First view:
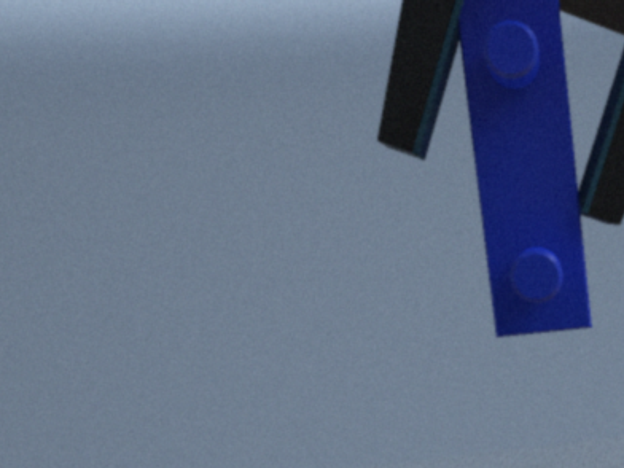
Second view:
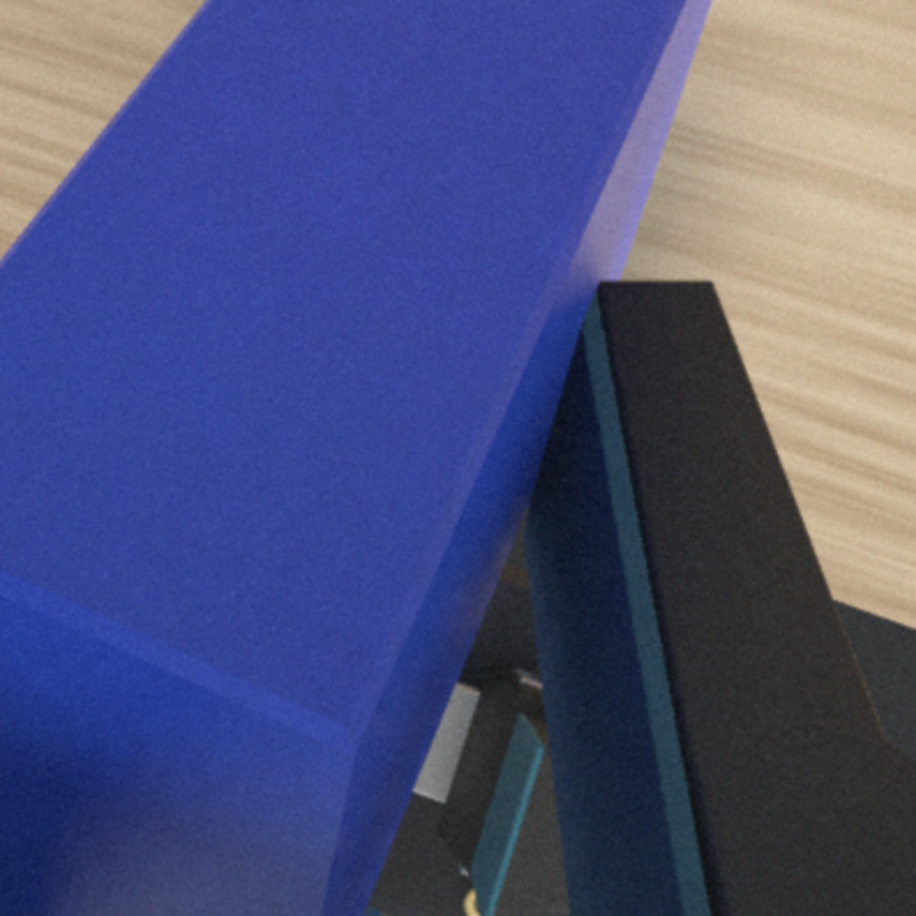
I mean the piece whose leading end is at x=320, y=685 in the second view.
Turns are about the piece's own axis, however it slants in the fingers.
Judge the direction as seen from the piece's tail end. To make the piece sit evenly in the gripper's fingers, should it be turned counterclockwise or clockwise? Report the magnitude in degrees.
counterclockwise, 24°
